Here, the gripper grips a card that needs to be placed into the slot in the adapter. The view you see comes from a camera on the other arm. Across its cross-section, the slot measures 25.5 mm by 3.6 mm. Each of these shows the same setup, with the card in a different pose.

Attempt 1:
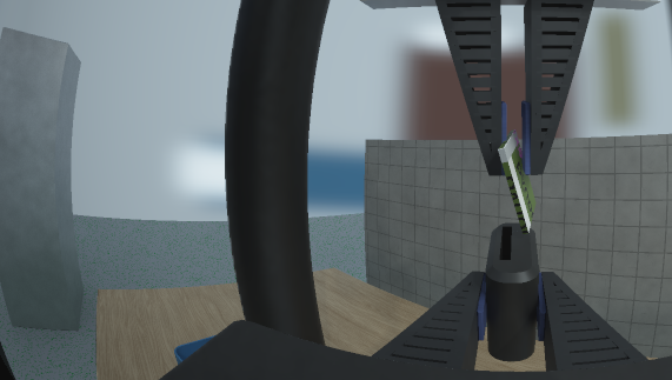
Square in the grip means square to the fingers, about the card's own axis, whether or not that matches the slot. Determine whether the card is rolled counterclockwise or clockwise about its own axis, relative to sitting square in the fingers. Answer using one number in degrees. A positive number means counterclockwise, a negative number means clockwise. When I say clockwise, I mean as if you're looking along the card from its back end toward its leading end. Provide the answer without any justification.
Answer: -14
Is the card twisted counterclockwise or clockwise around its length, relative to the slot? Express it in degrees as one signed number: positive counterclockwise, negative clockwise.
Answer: -10
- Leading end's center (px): [530, 217]
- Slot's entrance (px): [506, 241]
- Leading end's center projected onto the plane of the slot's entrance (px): [529, 227]

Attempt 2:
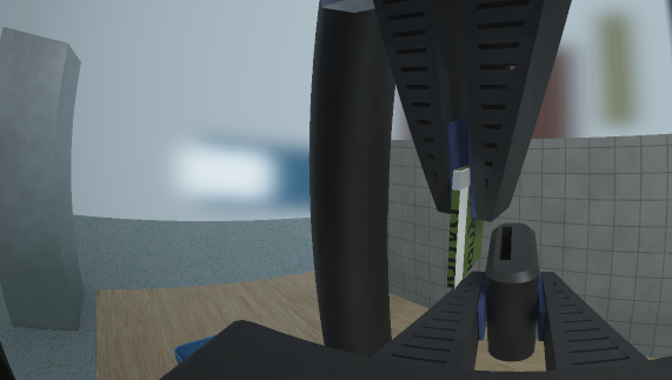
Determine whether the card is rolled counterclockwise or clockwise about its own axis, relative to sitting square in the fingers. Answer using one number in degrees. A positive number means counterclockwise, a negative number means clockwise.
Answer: +11
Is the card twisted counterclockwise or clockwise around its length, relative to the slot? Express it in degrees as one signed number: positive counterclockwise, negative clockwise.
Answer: -11
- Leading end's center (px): [465, 270]
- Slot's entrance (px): [506, 241]
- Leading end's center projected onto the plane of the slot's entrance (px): [465, 274]

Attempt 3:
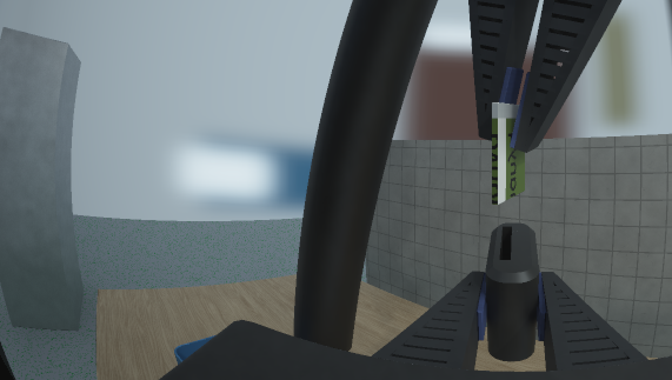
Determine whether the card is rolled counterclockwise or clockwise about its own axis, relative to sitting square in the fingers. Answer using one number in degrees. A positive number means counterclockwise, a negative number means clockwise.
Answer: -2
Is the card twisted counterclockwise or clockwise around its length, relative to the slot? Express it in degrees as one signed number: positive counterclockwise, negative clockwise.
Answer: -22
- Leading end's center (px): [509, 197]
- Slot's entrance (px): [506, 241]
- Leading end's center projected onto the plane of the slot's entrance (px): [509, 237]
